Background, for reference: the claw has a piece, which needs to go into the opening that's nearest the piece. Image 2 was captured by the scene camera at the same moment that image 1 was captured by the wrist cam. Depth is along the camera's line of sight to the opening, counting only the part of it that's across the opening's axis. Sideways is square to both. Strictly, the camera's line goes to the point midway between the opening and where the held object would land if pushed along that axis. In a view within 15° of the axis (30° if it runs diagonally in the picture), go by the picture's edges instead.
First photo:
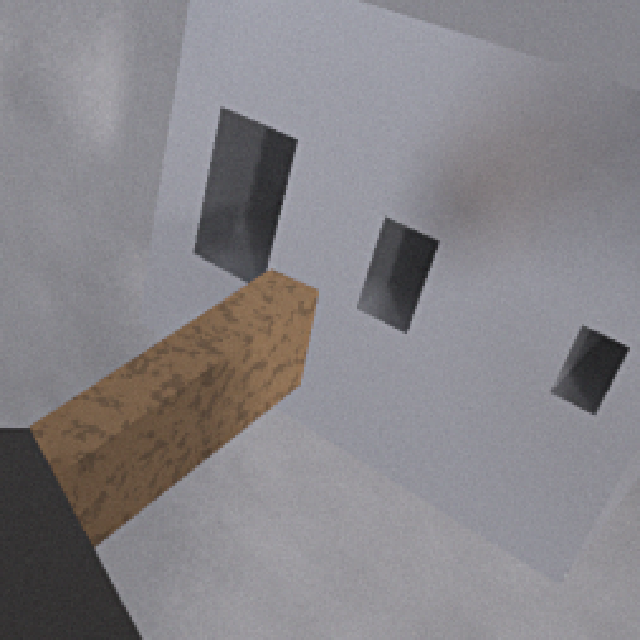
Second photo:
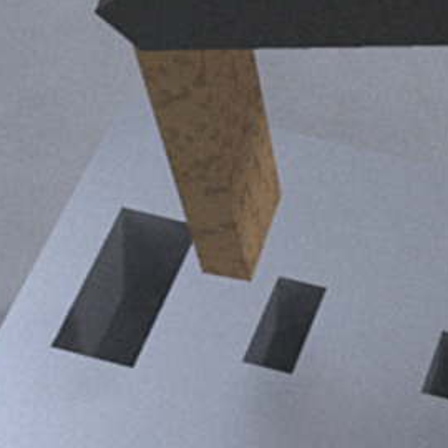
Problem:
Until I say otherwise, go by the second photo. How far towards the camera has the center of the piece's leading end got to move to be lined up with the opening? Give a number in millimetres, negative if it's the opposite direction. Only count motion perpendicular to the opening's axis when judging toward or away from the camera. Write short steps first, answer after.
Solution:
The second photo: tip at x=242, y=233, opening at x=285, y=324
The first photo: tip at x=286, y=327, opening at x=396, y=276
Let g be the gap along the axis, d the offset away from the second photo's camera, and s the offset to the right in the second photo
s ≈ -3.3 mm
In the second photo it looks 14.7 mm out along the axis: 0.54 g + 0.84 d + 0.01 s = 14.7
In the first photo it looks 15.8 mm out along the axis: 0.6 g - 0.41 d - 0.69 s = 15.8
Solving: g = 24.0 mm, d = 2.1 mm
Answer: 2.1

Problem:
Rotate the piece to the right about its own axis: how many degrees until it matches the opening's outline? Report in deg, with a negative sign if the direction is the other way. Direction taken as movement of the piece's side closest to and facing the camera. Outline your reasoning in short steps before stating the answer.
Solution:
Across its tip, its midline runs from x=218, y=229 to x=266, y=237
Matched to the opening, that would run from x=219, y=227 to x=266, y=238
So it's rolled about 4° to the right
Answer: -4

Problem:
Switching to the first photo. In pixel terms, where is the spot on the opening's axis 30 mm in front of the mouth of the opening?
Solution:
x=286, y=359

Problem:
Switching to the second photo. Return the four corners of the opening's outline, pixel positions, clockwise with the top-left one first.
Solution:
x=278, y=275, x=327, y=287, x=292, y=374, x=241, y=361

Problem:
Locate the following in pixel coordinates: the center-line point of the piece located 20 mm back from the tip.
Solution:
x=221, y=147

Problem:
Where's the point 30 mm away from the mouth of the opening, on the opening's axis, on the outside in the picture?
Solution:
x=261, y=215

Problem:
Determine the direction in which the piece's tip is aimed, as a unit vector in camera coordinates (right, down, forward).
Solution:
[0.02, 0.49, 0.87]

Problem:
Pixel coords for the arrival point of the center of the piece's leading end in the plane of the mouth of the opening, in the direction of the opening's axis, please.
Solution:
x=263, y=318

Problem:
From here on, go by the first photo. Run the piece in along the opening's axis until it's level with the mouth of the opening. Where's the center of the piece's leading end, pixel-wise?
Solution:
x=373, y=264
